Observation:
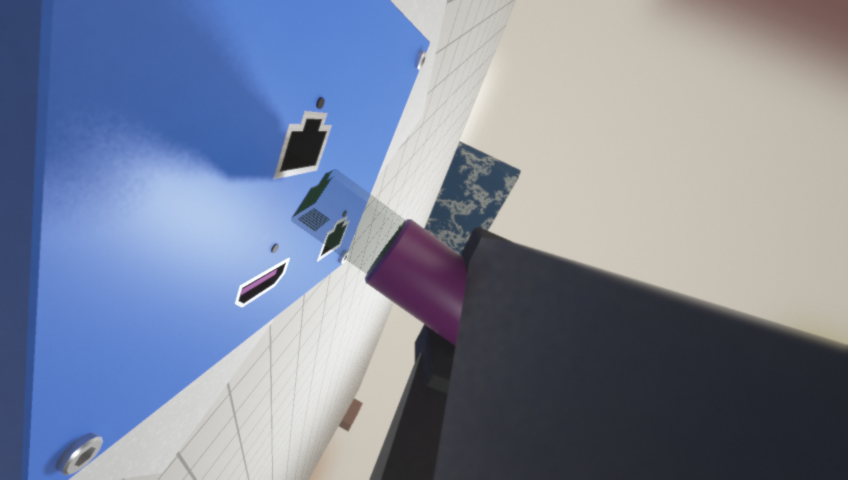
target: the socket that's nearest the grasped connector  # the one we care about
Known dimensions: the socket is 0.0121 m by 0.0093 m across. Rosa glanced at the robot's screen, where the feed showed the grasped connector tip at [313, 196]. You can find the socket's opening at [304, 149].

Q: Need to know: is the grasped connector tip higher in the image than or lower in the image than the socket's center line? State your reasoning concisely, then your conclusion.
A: Tip at [313, 196], socket at [304, 149]
Gap along the axis ≈ 6.3 mm
Pushed straight in, it lands at [281, 179]
Its miss has a component of 37.1 px toward the bottom of the picture
Scale that way ≈ 5.79 px/mm
Offset = 37.1 / 5.79 = 6.4 mm
Answer: Lower
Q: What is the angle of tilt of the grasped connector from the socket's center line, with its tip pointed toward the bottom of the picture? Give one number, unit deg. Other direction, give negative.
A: -9
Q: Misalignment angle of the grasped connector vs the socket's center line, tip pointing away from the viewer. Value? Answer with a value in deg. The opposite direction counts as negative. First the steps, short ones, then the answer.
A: If it were straight, the grasped connector would be seen about 68° from end-on
It's seen about 80° from end-on
Its tail end leans 80 - 68 = 12° away from the viewer, so its tip points toward the viewer
Answer: -12
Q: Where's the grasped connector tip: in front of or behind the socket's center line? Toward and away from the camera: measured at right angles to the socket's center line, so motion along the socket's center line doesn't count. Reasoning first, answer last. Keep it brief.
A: Tip at [313, 196], socket at [304, 149]
Gap along the axis ≈ 6.3 mm
Pushed straight in, it lands at [281, 179]
Its miss has a component of 7.4 px toward the viewer
Scale that way ≈ 2.78 px/mm
Offset = 7.4 / 2.78 = 2.7 mm
Answer: In front
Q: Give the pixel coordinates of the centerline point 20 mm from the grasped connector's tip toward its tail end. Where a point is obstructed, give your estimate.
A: [409, 265]
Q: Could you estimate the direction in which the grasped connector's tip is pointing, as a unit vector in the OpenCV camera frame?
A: [-0.80, -0.59, -0.12]
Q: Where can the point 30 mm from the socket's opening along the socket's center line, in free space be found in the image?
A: [457, 226]
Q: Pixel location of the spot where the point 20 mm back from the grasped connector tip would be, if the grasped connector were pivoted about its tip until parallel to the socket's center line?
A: [419, 250]
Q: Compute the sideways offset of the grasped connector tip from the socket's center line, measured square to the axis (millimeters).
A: 6.9
